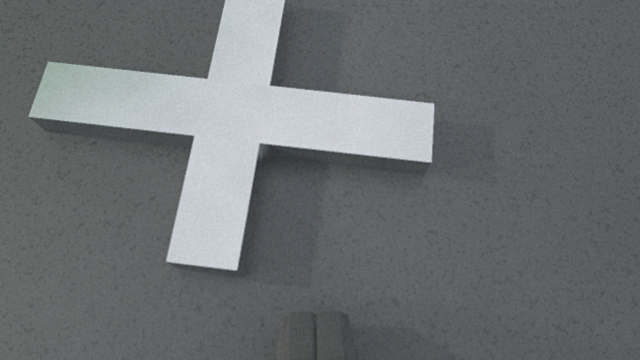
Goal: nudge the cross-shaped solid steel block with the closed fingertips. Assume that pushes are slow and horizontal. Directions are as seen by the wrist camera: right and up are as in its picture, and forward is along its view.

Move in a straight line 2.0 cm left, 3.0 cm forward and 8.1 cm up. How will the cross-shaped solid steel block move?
It slides, and turns counterclockwise by about 20° (seen from above).
